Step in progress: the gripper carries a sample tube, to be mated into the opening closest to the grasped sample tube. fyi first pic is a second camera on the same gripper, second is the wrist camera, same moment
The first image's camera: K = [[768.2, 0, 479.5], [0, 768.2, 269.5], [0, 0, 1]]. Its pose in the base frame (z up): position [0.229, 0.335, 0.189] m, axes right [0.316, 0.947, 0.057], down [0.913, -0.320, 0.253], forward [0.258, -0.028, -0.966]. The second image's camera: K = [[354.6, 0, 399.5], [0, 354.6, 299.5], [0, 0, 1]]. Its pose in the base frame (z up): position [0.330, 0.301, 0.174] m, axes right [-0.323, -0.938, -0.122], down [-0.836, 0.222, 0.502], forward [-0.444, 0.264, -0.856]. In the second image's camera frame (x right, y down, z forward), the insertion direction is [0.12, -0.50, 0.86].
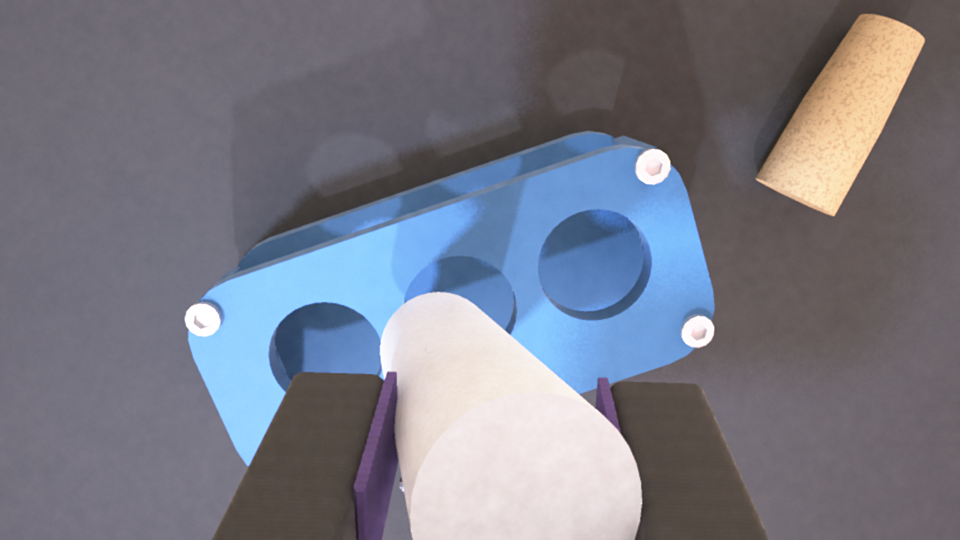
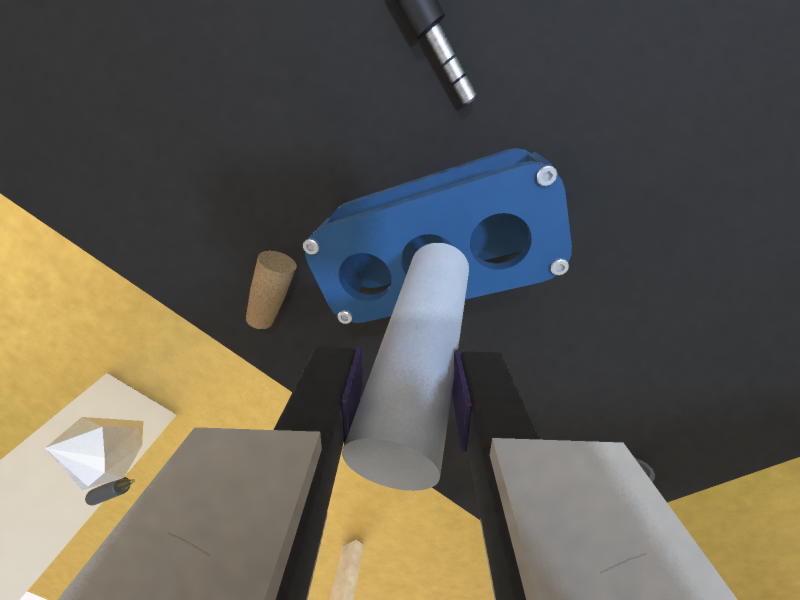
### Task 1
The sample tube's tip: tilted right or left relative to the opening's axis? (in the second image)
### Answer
Right

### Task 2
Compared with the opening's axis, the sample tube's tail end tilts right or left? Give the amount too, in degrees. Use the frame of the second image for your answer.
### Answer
Left, 6 degrees

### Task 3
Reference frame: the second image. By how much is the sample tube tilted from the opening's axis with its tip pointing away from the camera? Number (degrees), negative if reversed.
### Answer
-10

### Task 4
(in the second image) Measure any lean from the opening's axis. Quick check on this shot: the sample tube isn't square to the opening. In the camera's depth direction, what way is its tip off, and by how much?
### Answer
Toward the camera, 10°

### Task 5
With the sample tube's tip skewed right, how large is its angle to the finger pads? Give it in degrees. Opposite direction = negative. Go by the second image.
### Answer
11

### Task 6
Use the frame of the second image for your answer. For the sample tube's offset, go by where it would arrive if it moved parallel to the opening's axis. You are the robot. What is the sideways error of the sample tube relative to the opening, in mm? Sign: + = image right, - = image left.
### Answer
+4 mm

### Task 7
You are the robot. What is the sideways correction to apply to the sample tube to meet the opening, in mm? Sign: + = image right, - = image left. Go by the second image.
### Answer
-4 mm

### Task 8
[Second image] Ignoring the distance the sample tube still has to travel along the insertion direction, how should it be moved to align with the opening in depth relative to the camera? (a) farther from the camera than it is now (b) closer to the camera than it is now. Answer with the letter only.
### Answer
a

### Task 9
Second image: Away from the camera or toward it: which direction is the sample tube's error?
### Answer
Toward the camera.
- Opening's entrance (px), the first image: (460, 311)
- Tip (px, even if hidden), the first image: (437, 348)
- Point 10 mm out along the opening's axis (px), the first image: (461, 327)
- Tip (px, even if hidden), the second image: (440, 266)
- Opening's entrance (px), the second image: (429, 261)
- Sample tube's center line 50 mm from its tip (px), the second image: (413, 370)
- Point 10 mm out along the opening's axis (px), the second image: (427, 271)
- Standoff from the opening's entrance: 12 mm
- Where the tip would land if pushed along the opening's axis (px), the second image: (440, 254)
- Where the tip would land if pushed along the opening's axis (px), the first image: (437, 327)

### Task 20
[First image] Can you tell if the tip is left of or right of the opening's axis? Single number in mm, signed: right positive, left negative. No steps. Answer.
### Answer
-5
